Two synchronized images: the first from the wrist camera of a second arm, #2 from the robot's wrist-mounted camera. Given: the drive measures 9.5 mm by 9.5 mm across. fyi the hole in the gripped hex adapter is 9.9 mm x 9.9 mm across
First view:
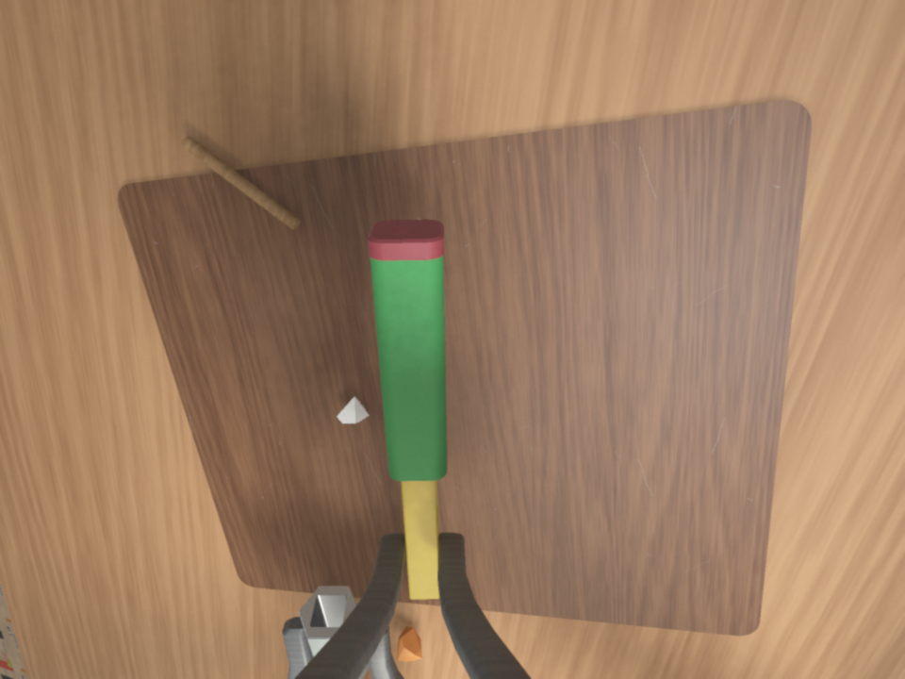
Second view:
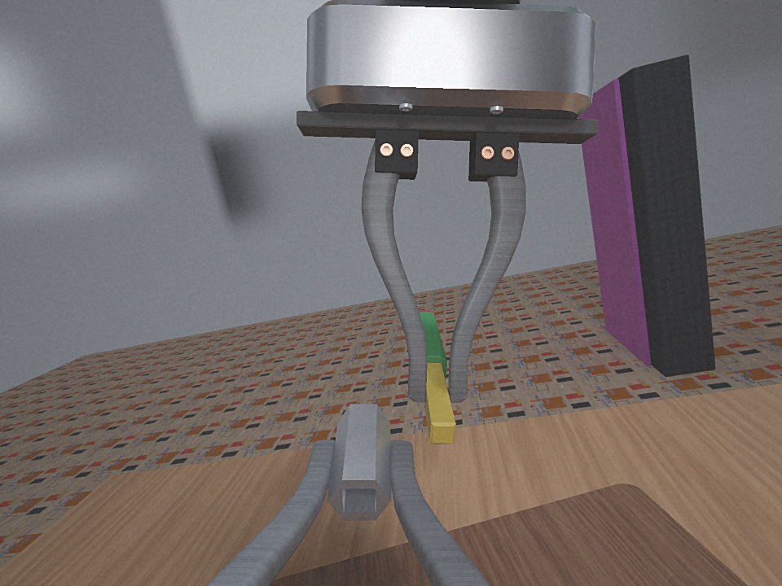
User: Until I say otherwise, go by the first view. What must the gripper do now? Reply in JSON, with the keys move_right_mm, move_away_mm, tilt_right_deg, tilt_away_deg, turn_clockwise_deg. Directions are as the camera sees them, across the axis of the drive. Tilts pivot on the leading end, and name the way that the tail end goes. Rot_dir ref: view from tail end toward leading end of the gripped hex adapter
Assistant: {"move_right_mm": 30.3, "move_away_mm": -0.3, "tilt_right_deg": -2, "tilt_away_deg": -6, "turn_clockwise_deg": 1}
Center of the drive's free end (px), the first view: [425, 587]
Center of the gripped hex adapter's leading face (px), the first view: [328, 610]
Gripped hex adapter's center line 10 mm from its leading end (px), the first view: [333, 627]
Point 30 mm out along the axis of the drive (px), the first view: [428, 645]
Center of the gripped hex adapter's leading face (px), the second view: [364, 422]
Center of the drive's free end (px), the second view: [443, 434]
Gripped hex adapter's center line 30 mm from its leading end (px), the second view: [360, 487]
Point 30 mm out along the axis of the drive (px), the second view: [454, 492]
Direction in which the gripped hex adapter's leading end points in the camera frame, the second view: [-0.01, -0.41, 0.91]
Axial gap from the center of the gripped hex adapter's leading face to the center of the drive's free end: 2 mm
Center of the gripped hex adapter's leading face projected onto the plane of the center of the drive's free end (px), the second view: [364, 419]
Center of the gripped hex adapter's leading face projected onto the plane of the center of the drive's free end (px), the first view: [328, 607]
